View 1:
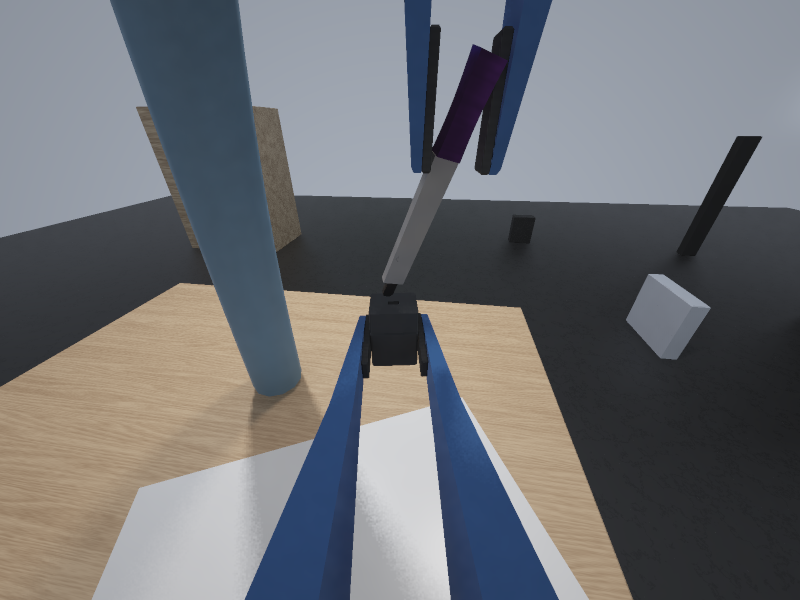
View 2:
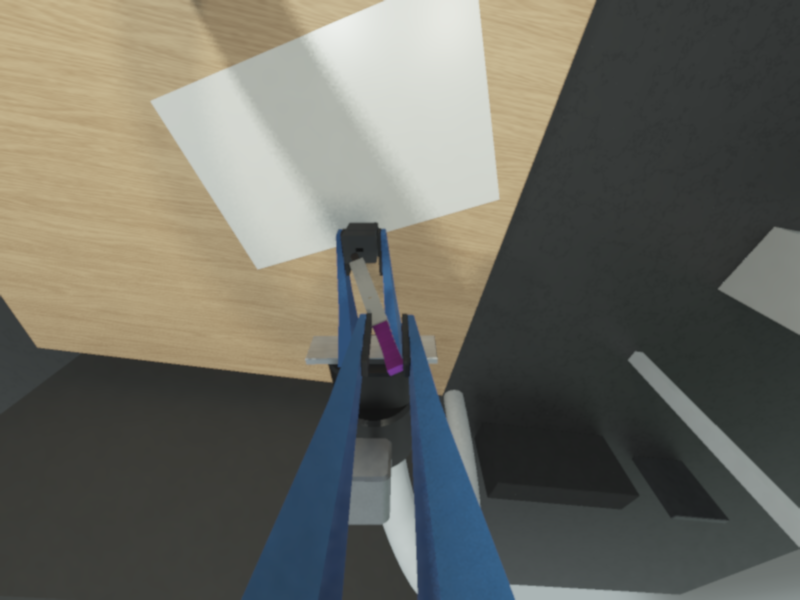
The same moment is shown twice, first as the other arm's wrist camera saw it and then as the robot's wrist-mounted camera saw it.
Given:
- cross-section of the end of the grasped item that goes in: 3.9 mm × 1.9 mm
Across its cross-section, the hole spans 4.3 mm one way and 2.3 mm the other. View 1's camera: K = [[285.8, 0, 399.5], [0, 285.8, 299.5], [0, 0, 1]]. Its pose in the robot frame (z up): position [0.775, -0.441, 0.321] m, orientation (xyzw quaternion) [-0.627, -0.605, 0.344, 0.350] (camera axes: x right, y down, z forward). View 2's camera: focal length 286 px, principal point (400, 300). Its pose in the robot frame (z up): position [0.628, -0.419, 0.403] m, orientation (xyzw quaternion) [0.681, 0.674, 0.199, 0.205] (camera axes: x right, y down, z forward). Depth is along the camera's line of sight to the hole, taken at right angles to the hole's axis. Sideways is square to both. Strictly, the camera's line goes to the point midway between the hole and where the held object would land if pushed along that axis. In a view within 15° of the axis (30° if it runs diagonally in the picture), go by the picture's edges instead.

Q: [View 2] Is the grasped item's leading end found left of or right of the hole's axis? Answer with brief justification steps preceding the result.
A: Tip at (353, 254), hole at (359, 249)
Gap along the axis ≈ 3.7 mm
Pushed straight in, it lands at (354, 251)
Its miss has a component of 3.8 px left
Scale that way ≈ 1.98 px/mm
Offset = 3.8 / 1.98 = 1.9 mm
Final answer: left
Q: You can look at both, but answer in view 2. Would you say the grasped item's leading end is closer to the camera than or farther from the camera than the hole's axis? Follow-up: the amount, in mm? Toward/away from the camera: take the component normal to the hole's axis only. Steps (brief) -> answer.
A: View 2: tip at (353, 254), hole at (359, 249)
View 1: tip at (386, 295), hole at (393, 302)
Let g be the gap along the axis, d the offset away from view 2's camera, and s the offset to the right in view 2
s ≈ -1.9 mm
In view 2 it looks 2.9 mm out along the axis: 0.39 g + 0.92 d + 0.02 s = 2.9
In view 1 it looks 2.8 mm out along the axis: 0.87 g - 0.46 d - 0.2 s = 2.8
Solving: g = 3.7 mm, d = 1.6 mm
Final answer: 1.6 mm farther
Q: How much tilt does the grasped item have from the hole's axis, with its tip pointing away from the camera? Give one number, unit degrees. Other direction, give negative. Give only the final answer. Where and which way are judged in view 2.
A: -6
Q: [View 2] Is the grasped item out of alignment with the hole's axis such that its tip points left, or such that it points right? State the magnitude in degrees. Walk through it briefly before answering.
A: Tip at (353, 254)
50 mm back along its center line: (381, 328)
If it were straight, that would be at (333, 307)
The difference has a component of 53.9 px right
At about 2.69 px/mm, that's 53.9 / 2.69 = 20.0 mm
Its tail end leans asin(20.0 / 50) = 24° that way, so its tip points left
Final answer: 24° left
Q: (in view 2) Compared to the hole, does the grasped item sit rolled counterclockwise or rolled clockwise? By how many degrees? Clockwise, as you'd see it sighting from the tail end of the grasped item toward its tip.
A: Hard to tell from this view: somewhere between 5° clockwise and 28° counterclockwise. A closer look or another angle would help.
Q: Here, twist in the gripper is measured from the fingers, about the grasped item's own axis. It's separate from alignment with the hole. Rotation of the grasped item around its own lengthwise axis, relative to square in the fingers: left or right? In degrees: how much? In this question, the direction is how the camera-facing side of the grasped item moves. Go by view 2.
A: Unclear from this view: somewhere between 46° left and 12° left. A closer look or another angle would help.
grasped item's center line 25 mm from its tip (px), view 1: (411, 237)
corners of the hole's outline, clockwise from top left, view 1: (387, 301), (399, 301), (399, 304), (387, 304)
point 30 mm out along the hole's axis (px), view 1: (391, 219)
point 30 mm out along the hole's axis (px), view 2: (350, 276)
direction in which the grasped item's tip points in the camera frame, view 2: [-0.32, -0.69, 0.65]
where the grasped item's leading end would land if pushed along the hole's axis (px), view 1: (386, 304)
